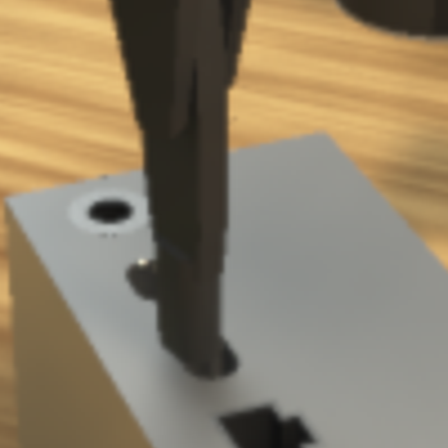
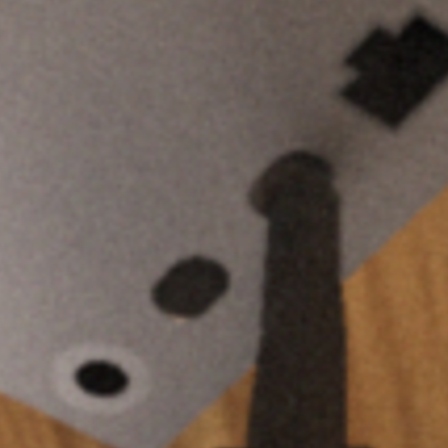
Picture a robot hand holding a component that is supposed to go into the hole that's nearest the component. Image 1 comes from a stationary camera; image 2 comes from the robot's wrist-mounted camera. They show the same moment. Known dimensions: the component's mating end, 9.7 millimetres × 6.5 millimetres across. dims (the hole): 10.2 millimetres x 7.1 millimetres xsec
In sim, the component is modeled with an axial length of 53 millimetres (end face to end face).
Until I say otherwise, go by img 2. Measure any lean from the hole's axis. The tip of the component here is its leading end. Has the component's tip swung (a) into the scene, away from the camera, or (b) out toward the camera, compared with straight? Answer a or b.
b

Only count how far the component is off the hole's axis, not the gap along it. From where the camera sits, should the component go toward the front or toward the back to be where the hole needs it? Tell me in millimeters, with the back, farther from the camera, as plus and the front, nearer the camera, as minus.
-2 mm

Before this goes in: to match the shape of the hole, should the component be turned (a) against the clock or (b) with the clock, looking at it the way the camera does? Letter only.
b

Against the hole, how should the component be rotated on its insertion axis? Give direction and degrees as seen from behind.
Clockwise 12°

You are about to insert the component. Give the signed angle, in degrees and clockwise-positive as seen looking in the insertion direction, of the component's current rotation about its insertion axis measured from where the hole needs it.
-12°

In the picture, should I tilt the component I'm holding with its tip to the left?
Yes

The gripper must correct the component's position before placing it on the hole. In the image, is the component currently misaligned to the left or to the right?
To the right

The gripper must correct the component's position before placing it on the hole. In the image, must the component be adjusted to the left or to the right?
To the left

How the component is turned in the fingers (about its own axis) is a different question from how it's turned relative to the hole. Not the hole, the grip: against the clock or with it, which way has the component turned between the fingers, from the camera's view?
with

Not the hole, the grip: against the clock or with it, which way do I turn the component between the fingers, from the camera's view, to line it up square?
against
